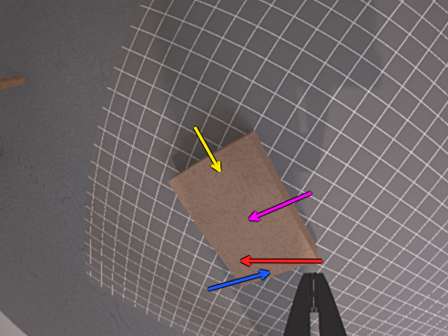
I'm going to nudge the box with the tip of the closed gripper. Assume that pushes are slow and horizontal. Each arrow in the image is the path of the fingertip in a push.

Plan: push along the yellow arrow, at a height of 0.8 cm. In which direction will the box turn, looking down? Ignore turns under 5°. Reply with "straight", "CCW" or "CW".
straight

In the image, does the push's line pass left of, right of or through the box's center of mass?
Through it

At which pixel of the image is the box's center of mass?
(245, 216)
